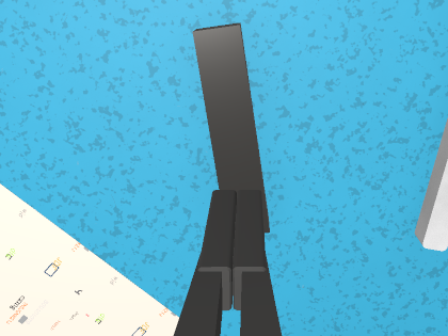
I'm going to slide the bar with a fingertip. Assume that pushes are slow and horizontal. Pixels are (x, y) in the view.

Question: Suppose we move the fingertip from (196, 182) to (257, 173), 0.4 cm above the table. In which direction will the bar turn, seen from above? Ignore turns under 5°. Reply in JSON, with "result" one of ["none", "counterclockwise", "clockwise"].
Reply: {"result": "counterclockwise"}
